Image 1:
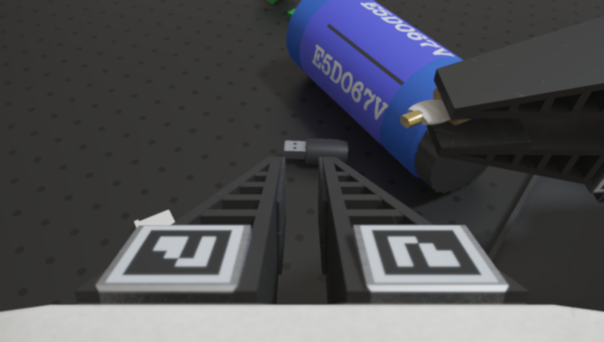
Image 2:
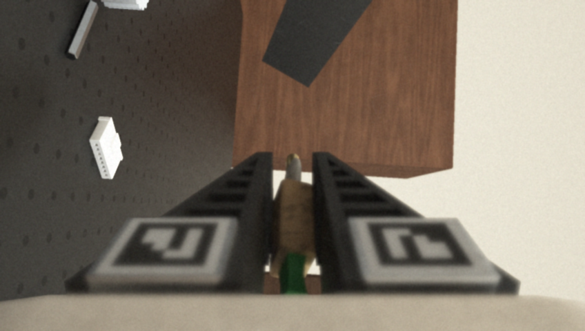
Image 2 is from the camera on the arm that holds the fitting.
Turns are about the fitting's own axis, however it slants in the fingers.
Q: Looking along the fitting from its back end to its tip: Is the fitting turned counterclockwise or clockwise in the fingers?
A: clockwise

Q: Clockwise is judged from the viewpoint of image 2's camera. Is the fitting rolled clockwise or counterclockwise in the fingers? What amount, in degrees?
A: clockwise, 16°

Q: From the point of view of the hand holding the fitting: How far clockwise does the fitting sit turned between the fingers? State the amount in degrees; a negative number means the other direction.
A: +16

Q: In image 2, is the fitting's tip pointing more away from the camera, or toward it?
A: away

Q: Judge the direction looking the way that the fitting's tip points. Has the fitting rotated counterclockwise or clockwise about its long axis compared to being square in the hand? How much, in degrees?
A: clockwise, 16°
